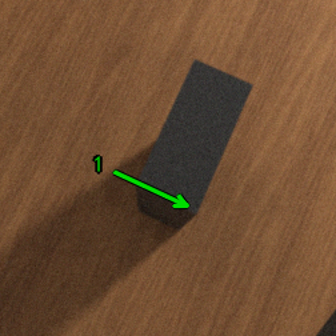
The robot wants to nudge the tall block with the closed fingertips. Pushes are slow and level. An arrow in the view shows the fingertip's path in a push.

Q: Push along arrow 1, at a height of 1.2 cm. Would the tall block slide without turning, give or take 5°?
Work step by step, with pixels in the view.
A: The push goes from (115, 172) to (186, 205).
In the view, it goes mostly right.
The center of mass is at (185, 159). Projected to the push's height, it's at (179, 173).
The push's line passes below the center of mass.
Pushing right, below the center of mass, turns it counterclockwise.
Answer: No.
